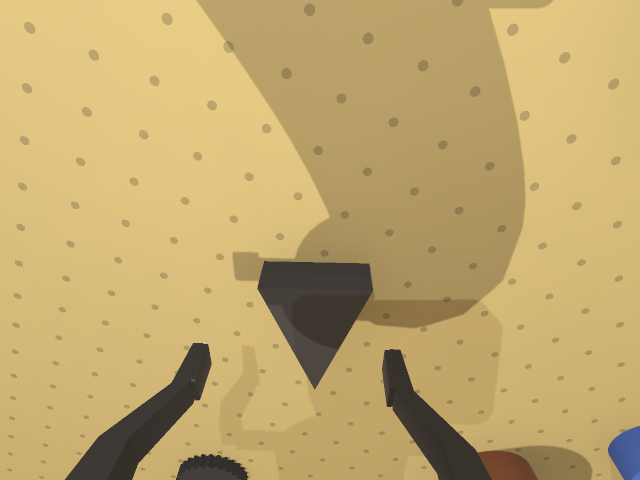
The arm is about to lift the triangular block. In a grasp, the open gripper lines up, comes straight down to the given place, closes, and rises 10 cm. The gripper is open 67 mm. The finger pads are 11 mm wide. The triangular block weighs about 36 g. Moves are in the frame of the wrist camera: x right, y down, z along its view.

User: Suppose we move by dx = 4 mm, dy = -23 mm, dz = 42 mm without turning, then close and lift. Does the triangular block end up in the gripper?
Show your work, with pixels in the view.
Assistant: Open fingertips: (241, 282) and (377, 286)
Their height above the table: 9 mm
Way in: clear.
The fingers overlap it by 13 mm from their tips.
Width at the pads: 51 mm
Once gripped, the pads press on it about 20° from head-on.
Weight: about 36 g
Center of mass: (315, 311), 16 mm horizontally from the middle of where it's gripped
The pads can hold that.
Answer: Yes
